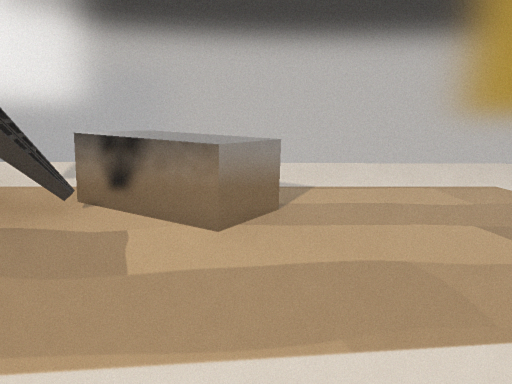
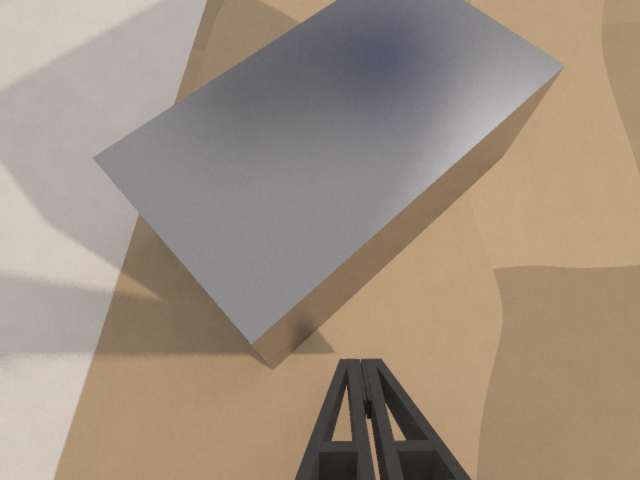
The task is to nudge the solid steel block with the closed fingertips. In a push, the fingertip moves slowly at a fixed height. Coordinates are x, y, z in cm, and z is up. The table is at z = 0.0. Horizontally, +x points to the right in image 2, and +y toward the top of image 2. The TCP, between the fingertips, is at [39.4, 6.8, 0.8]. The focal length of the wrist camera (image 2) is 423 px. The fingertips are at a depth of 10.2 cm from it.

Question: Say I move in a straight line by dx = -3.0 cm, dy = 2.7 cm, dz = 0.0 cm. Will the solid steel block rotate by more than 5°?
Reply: Yes.

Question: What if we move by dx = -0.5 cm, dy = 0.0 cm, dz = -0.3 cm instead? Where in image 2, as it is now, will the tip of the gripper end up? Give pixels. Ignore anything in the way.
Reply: [340, 369]

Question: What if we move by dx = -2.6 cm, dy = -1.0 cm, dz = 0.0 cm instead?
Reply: [251, 411]
